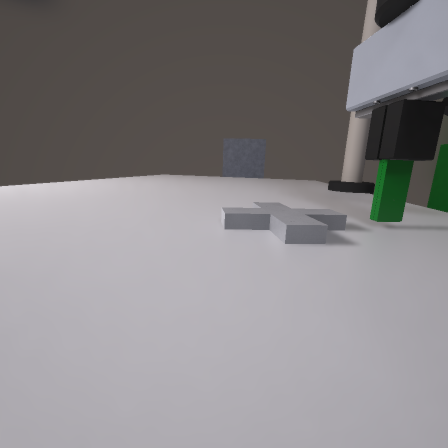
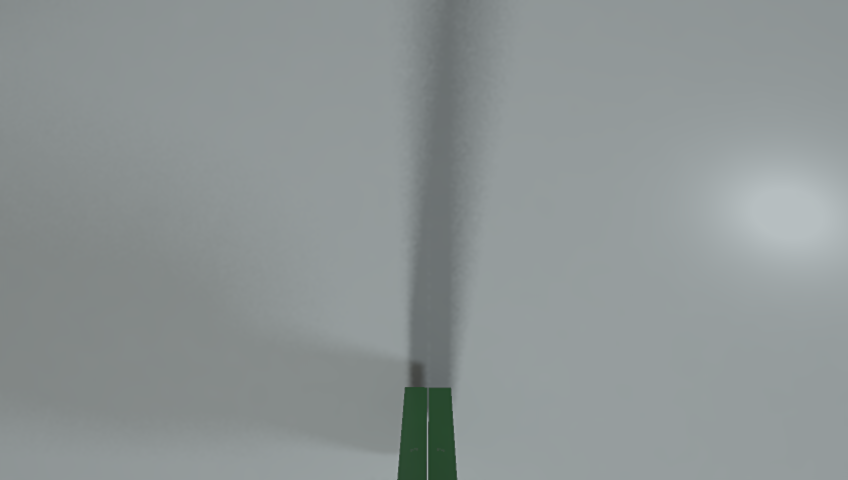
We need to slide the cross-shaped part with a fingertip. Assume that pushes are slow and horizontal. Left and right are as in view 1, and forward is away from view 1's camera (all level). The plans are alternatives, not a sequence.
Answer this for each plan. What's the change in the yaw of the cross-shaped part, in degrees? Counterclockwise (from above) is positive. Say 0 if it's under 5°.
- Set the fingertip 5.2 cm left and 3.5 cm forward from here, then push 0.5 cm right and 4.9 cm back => -27
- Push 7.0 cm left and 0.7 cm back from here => 0
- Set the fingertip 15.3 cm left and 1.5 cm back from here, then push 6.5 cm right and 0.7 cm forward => 0
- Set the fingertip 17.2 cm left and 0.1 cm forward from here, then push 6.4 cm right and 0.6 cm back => 0
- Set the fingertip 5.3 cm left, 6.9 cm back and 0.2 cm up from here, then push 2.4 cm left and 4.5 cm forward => -6
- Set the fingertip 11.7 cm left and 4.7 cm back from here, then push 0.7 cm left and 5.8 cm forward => -40
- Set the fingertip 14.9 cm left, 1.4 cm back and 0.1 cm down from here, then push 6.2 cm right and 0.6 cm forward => 0
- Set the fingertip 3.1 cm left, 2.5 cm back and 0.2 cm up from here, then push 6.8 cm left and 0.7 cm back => -34
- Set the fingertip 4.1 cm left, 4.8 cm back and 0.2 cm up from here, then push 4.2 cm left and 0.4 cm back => -23
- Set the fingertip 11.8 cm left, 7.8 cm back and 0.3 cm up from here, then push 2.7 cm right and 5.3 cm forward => 17
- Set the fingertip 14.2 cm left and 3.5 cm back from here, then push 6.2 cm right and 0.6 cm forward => 23
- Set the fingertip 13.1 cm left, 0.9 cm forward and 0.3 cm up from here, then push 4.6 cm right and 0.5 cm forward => -23
